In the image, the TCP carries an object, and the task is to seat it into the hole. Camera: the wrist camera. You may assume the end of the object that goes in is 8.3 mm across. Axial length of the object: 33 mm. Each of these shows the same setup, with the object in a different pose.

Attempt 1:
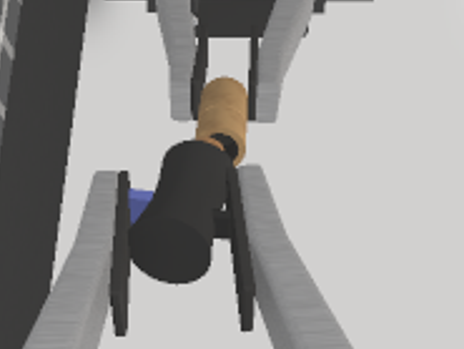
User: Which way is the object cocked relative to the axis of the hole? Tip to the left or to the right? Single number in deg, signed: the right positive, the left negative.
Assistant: 8.4

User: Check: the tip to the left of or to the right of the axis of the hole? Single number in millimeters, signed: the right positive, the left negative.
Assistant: -3

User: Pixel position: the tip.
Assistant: (207, 152)

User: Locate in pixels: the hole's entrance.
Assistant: (219, 149)

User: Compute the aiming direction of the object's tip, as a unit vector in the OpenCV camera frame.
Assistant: [0.26, -0.61, 0.75]

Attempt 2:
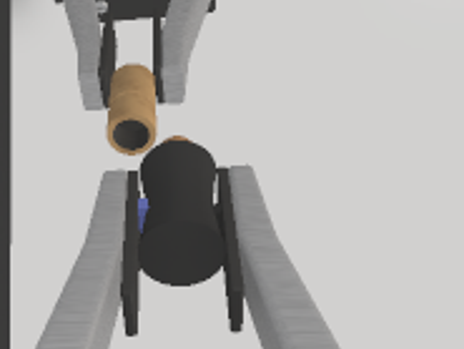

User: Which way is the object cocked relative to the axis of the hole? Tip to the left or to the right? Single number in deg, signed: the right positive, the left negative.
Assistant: 0.3

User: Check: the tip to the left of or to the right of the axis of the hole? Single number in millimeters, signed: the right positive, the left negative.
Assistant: 10

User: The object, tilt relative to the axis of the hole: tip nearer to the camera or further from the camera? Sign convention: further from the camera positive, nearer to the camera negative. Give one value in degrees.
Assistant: 2.1

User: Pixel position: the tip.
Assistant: (177, 150)

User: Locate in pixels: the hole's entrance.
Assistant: (131, 135)

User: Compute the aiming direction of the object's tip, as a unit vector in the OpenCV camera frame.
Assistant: [-0.01, -0.63, 0.77]

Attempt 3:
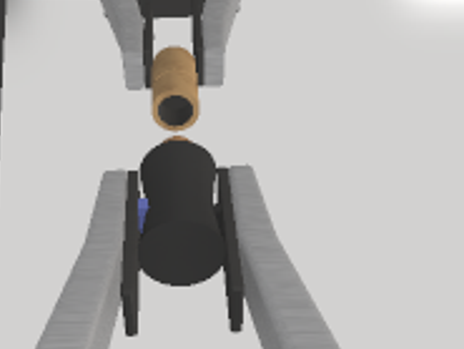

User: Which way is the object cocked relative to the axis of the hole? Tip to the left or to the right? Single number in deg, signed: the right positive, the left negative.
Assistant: 0.0

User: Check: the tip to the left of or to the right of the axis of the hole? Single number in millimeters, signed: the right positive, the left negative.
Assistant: 0

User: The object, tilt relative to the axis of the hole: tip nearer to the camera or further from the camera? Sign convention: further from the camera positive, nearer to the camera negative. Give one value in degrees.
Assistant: 0.0

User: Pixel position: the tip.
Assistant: (177, 150)

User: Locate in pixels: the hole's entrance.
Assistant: (175, 110)

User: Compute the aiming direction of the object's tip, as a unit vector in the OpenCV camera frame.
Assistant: [-0.01, -0.63, 0.77]
